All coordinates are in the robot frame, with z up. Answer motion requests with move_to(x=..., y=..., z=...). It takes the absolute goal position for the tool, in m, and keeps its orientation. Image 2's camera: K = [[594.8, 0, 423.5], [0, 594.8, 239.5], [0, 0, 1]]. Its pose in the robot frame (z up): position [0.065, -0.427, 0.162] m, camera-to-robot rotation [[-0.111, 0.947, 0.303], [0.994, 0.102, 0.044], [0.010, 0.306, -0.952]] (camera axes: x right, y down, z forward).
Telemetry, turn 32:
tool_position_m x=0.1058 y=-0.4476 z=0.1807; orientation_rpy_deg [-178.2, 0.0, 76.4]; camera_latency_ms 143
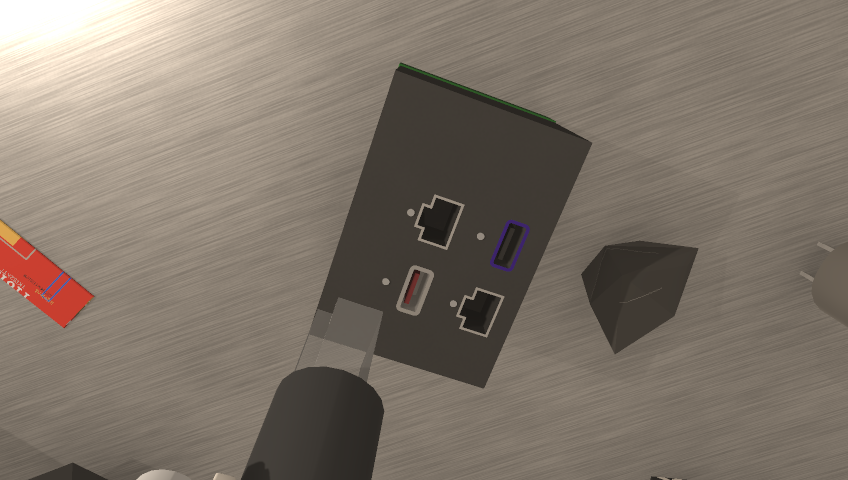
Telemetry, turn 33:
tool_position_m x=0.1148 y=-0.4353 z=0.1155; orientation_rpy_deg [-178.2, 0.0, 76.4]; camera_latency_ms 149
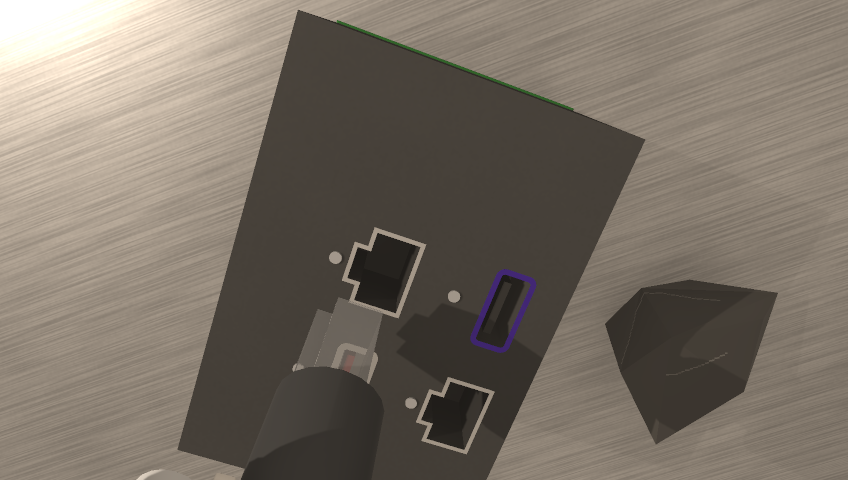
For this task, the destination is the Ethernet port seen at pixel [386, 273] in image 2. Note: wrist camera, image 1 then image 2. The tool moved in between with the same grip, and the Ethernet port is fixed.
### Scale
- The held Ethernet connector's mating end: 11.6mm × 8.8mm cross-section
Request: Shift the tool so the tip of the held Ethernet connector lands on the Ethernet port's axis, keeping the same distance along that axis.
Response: move_to(x=0.1095, y=-0.4310, z=0.1155)
